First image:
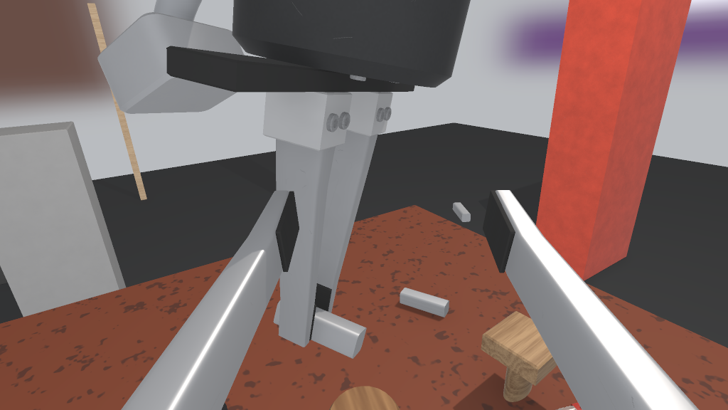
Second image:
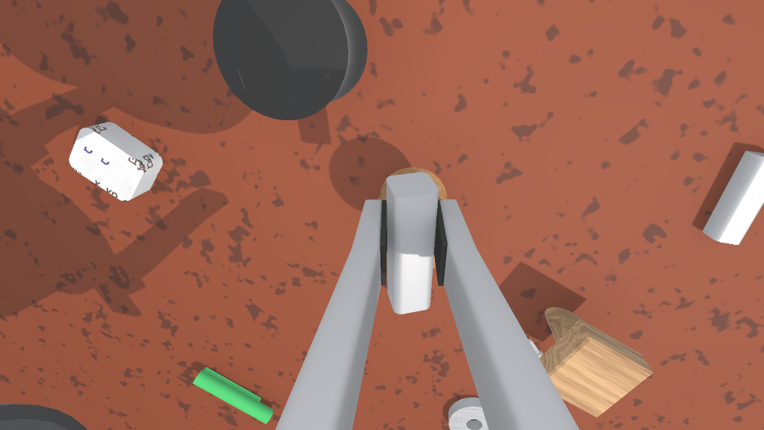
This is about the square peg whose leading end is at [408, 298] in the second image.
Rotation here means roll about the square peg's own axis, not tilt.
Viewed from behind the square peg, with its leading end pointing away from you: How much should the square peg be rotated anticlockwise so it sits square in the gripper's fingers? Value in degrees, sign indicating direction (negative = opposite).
-14
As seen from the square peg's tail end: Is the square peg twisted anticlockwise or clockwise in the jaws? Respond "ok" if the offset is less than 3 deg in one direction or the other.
anticlockwise
